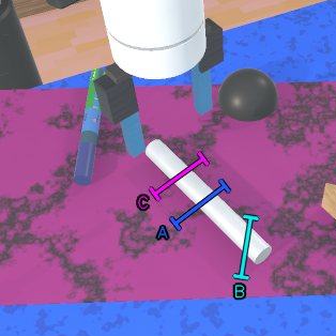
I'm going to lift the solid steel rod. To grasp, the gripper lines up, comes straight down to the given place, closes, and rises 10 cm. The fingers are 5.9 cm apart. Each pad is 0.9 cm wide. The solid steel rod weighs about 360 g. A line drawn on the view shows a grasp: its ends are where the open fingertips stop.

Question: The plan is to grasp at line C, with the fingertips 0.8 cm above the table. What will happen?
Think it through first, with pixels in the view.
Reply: Open fingertips: [154, 194] and [203, 158]
Way in: clear.
The fingers overlap it by 1.2 cm from their tips.
Width at the pads: 1.9 cm
Once gripped, the pads press on it head-on.
Weight: about 360 g
Center of mass: [205, 198], 3.6 cm horizontally from the middle of where it's gripped
The pads can hold that.
Answer: It's held firmly, and lifts cleanly.
